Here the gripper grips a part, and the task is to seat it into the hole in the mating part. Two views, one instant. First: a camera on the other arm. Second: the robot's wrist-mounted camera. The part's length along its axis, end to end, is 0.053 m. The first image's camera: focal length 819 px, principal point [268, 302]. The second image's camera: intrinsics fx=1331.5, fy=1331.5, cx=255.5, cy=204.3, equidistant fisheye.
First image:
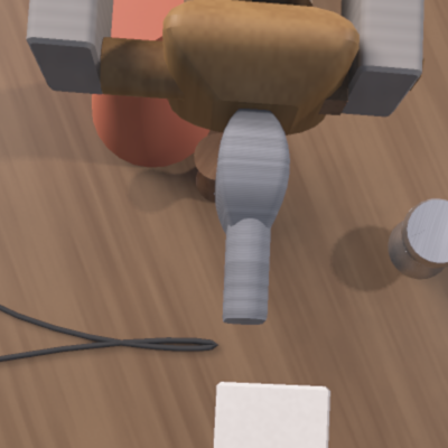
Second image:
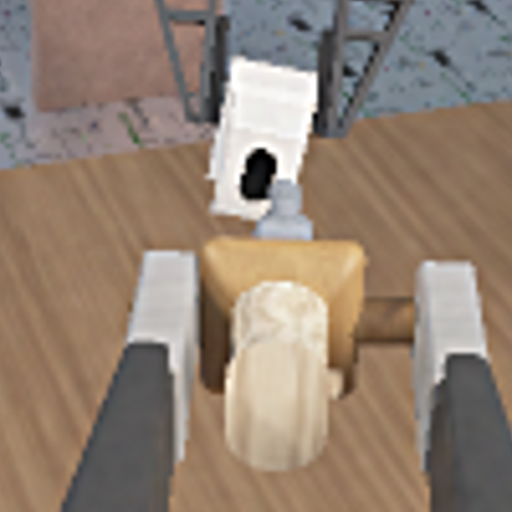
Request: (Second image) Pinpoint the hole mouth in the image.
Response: [258, 176]

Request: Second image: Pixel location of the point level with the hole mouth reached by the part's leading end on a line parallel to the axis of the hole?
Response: [285, 181]

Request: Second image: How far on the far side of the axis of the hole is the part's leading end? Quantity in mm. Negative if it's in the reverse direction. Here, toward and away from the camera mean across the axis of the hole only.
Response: 0.6

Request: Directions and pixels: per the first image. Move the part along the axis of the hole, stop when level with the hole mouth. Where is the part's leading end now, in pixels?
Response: [241, 383]

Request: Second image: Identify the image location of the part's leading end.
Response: [284, 204]

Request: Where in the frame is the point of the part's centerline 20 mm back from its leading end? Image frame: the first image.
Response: [250, 166]

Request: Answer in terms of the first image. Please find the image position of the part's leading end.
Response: [244, 321]

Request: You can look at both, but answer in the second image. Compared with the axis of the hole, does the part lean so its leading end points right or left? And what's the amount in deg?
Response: 0°

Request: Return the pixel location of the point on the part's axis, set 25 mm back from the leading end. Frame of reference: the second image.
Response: [281, 290]

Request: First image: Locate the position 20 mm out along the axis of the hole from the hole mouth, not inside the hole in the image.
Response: [285, 226]

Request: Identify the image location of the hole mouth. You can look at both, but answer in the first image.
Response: [278, 385]

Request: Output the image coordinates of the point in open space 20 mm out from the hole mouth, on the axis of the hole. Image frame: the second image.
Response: [253, 239]
